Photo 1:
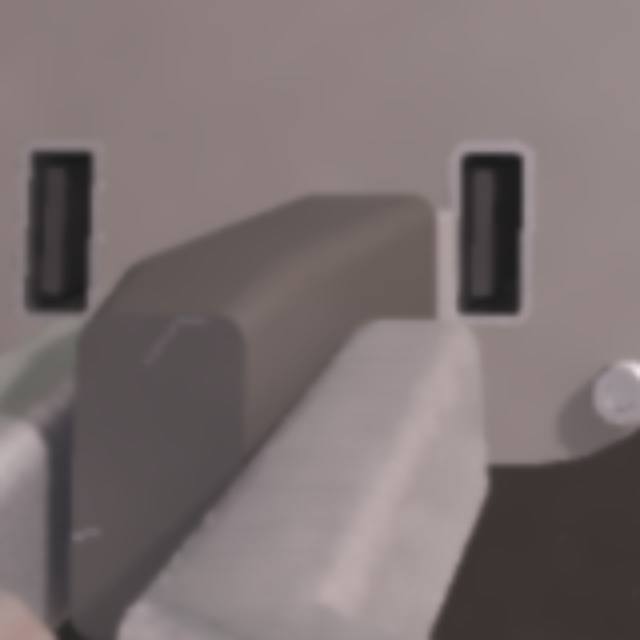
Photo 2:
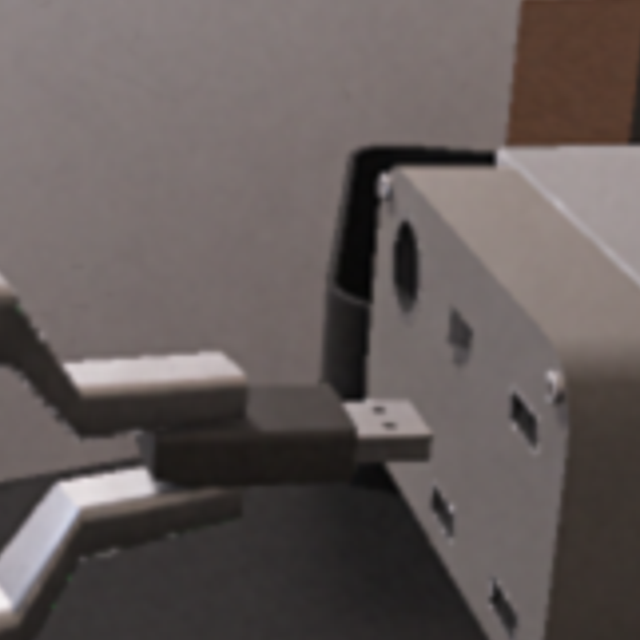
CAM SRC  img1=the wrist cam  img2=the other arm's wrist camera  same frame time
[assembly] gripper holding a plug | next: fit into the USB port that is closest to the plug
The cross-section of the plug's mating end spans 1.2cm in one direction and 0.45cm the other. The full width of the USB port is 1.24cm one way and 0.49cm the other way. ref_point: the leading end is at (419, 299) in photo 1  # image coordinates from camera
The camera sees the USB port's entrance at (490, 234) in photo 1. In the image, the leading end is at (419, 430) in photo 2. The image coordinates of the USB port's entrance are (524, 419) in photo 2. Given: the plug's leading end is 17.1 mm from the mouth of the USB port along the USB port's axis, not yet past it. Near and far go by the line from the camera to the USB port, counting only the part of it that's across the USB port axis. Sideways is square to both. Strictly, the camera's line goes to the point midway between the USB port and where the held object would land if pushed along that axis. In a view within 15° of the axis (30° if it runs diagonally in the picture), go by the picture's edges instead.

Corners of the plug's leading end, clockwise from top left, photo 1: (387, 210), (454, 210), (452, 389), (384, 390)
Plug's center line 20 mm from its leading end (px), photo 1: (317, 368)
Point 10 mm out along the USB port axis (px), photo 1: (451, 253)
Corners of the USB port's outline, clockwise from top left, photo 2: (512, 388), (539, 422), (536, 452), (509, 417)
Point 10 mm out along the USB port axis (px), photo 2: (461, 422)
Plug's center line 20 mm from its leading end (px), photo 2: (288, 434)
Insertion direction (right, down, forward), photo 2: [0.96, -0.03, 0.28]
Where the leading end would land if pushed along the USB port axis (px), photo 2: (528, 425)
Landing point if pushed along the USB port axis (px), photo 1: (490, 261)
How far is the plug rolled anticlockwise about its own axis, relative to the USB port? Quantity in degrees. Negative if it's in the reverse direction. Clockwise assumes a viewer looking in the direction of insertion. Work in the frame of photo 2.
0
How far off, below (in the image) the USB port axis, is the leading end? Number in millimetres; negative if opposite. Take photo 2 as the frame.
1
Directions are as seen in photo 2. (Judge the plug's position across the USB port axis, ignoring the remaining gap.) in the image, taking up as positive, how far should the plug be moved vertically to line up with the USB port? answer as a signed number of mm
+1 mm
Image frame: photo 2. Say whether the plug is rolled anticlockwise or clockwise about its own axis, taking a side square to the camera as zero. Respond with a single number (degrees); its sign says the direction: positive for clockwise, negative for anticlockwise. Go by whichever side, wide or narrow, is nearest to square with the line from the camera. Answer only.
25
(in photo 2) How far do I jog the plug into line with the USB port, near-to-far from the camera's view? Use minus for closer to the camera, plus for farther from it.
+2 mm
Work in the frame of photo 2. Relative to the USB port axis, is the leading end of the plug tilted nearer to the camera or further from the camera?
Further
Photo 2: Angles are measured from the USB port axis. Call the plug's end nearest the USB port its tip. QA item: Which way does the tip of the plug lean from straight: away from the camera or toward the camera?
The tip leans 2° away from the camera.
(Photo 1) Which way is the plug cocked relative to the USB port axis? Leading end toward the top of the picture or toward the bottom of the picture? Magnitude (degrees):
2 deg up
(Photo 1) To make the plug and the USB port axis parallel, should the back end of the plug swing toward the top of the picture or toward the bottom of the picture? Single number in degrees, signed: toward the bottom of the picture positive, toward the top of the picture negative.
-2
